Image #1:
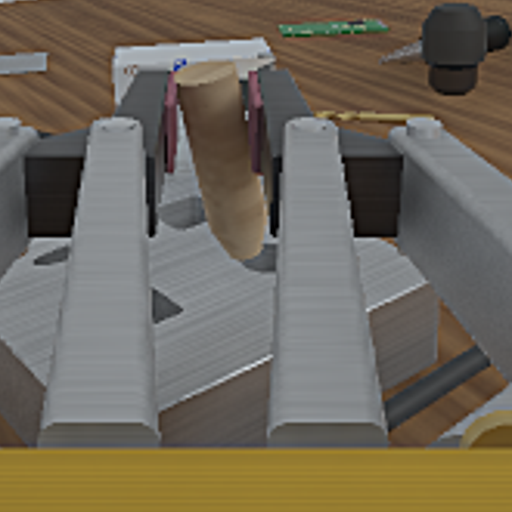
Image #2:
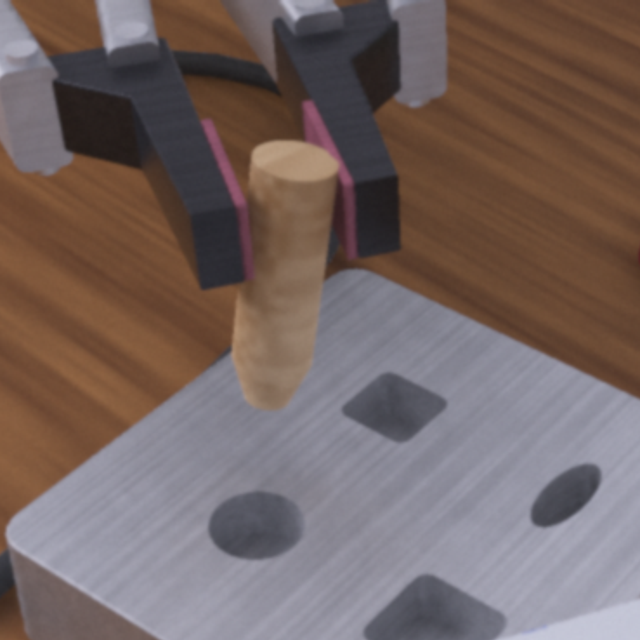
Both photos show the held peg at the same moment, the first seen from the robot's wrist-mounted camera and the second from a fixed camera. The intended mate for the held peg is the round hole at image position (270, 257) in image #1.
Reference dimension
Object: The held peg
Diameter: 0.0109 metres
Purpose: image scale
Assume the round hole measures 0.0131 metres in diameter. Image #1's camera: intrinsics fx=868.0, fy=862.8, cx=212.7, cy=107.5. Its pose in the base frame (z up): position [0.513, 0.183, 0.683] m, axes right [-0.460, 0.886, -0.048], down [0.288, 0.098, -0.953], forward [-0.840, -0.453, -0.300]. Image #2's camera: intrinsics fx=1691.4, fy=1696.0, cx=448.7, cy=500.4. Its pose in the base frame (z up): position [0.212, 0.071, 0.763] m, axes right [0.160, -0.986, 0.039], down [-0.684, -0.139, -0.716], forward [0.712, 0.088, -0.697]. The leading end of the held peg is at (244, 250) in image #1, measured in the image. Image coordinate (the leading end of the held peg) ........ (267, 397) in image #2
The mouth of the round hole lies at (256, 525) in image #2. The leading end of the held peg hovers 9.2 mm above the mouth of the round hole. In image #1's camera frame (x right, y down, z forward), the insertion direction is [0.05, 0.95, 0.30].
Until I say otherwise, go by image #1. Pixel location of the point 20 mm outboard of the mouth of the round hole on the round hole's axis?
(267, 166)

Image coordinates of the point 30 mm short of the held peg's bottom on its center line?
(211, 103)

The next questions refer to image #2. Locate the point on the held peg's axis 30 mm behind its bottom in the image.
(290, 202)

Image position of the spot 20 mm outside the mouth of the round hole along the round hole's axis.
(250, 413)

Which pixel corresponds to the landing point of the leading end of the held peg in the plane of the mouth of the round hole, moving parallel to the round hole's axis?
(269, 447)

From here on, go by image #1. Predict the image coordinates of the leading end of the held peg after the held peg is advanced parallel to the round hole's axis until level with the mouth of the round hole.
(246, 294)

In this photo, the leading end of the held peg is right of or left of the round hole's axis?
left

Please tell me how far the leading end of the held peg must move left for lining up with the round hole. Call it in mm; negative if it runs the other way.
-4.9

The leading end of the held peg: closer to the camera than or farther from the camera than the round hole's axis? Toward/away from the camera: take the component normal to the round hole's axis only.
closer

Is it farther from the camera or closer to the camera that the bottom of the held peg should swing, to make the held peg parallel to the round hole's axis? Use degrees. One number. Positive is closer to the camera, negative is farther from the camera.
5

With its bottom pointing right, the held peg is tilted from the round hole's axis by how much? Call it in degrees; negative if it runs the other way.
9

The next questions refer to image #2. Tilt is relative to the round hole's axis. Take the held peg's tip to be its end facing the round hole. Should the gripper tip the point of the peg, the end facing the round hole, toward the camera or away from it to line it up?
Away from it

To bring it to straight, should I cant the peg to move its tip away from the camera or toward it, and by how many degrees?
Tip away from the camera, 6°
